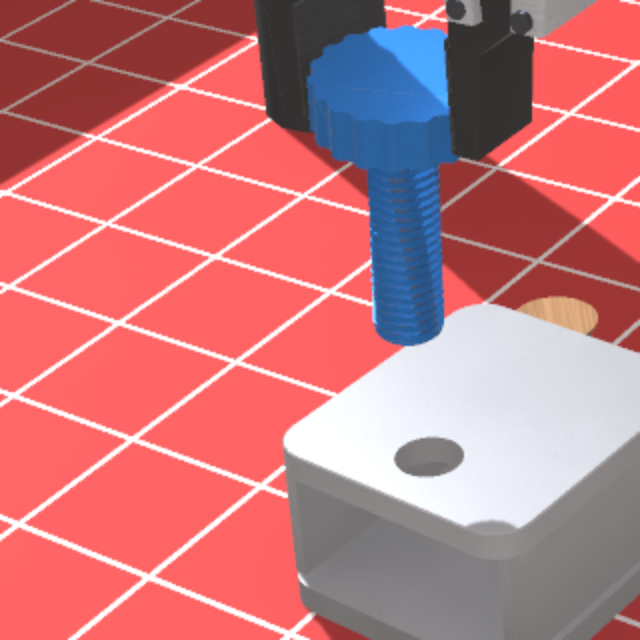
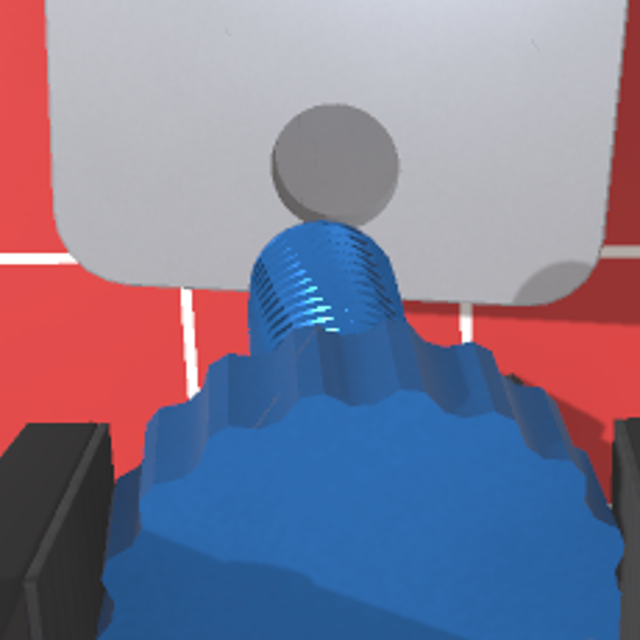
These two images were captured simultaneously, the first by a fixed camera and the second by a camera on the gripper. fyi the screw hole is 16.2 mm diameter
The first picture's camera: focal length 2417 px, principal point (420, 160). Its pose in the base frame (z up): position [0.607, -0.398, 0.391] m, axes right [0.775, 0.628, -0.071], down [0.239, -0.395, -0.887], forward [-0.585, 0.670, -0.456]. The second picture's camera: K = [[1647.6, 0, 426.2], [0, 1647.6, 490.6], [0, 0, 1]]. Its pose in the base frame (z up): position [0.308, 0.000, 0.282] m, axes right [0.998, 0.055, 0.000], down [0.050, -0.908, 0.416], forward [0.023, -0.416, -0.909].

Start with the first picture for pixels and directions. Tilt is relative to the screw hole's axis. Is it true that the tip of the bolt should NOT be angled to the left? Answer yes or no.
yes
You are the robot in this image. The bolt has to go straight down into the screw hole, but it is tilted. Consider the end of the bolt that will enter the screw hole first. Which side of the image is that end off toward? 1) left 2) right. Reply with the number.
1
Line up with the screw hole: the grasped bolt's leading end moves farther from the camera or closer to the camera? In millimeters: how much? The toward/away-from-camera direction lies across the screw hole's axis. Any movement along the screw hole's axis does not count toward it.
3.2 mm farther
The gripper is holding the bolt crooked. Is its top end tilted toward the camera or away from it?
toward
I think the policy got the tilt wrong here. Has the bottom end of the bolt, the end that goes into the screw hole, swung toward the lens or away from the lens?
away
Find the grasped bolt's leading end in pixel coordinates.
(409, 325)
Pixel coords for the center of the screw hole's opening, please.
(429, 456)
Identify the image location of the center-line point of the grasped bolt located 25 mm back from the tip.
(405, 234)
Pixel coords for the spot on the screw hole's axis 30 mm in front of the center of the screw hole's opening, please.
(420, 346)
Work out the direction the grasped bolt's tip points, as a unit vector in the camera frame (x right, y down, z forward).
[0.03, 0.83, 0.56]
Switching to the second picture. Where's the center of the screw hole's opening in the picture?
(335, 168)
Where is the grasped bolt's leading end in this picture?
(321, 287)
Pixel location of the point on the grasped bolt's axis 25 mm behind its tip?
(335, 387)
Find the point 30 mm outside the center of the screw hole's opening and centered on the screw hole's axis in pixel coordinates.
(321, 233)
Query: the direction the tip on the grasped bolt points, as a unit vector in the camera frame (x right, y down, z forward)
[-0.11, -0.48, 0.87]
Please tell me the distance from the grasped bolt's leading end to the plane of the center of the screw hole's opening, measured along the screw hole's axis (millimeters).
37.5
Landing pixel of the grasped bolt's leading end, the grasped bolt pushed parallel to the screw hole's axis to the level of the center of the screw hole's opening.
(338, 197)
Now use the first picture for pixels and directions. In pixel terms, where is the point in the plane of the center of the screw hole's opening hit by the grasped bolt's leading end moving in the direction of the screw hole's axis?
(420, 465)
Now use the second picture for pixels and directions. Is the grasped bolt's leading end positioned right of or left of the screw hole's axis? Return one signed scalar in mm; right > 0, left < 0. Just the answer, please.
0.4
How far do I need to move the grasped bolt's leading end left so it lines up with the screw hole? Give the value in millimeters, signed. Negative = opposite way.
0.4
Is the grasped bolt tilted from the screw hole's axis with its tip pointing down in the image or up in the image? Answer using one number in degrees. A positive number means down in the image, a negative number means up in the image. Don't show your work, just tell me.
-4
